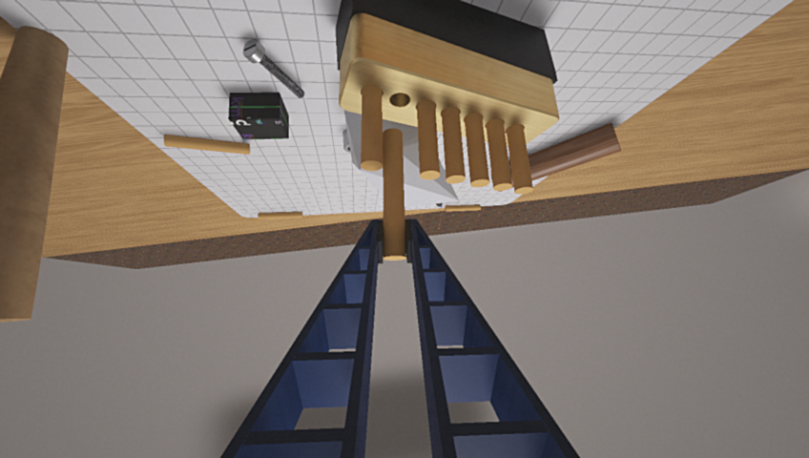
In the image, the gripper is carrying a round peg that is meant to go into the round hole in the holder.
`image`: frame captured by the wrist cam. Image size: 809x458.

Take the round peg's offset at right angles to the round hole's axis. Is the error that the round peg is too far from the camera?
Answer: Yes
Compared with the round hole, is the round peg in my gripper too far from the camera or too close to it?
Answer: It's too far from the camera.
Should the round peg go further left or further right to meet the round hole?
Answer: right
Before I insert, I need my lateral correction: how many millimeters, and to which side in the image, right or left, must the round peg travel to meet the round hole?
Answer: 3.9 mm, right
